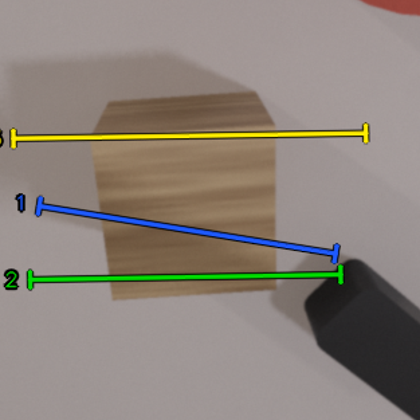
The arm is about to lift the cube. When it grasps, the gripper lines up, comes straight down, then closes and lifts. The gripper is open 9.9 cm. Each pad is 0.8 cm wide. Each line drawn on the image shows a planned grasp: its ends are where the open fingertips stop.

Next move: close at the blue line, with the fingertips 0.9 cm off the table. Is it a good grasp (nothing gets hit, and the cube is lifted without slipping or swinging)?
Yes
